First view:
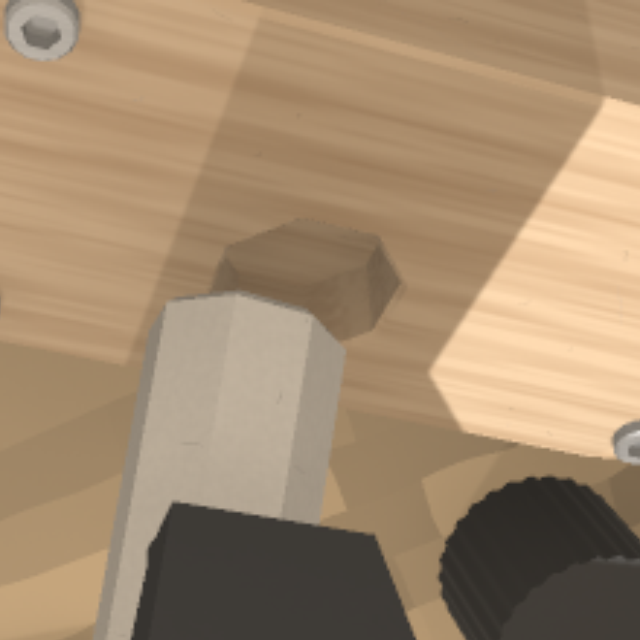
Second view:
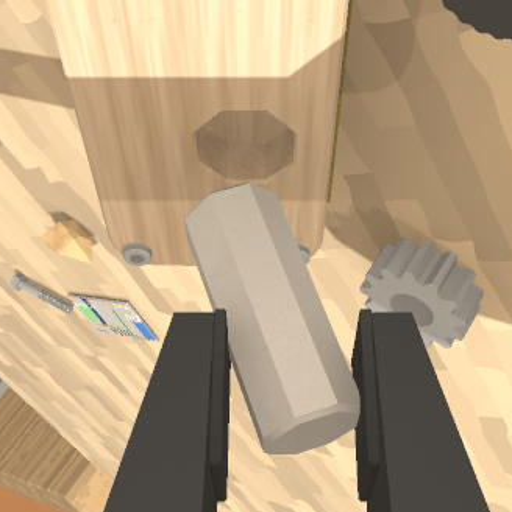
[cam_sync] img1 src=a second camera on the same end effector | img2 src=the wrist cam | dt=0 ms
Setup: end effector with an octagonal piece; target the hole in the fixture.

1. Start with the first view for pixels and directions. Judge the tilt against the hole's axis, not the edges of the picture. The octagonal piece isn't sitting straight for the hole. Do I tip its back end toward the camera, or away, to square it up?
Toward
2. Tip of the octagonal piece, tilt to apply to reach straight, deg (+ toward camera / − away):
-16°
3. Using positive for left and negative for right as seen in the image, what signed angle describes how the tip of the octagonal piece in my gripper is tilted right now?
-11°
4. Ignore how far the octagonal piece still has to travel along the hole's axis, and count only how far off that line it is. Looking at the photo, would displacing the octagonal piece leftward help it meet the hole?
No
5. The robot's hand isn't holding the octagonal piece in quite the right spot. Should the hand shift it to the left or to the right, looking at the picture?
It should shift it to the right.
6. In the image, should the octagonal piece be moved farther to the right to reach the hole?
Yes
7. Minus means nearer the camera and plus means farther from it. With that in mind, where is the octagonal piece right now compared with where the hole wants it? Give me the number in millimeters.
-5 mm
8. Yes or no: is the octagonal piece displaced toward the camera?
Yes
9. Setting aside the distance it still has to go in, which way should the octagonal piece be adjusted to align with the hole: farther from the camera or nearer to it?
Farther
